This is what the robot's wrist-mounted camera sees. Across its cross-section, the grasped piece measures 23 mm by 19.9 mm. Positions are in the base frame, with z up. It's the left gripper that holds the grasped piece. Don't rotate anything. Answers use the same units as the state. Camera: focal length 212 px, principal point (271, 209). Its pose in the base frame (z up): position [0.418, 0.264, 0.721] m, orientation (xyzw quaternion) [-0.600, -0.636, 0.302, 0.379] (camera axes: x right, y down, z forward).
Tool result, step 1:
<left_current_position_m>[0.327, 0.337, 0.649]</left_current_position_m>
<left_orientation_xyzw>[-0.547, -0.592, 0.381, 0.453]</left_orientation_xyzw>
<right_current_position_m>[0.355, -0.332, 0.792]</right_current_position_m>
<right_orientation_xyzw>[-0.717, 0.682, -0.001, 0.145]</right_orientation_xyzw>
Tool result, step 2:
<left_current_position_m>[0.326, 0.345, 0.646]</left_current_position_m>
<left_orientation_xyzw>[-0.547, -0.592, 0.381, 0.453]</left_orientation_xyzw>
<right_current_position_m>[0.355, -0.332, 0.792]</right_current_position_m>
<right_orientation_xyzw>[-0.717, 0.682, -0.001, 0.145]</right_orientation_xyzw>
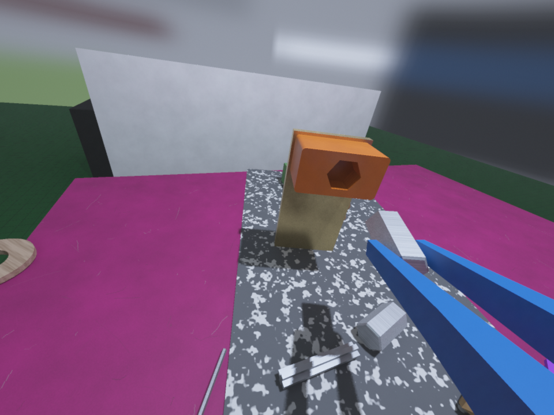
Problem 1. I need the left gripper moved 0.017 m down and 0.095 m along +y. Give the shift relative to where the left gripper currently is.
[0.000, 0.095, -0.017]
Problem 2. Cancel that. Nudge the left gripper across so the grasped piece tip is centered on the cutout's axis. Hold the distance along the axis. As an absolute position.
[0.326, 0.325, 0.662]
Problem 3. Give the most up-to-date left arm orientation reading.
[-0.547, -0.592, 0.381, 0.453]
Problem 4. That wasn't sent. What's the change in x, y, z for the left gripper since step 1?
[-0.001, 0.008, -0.003]
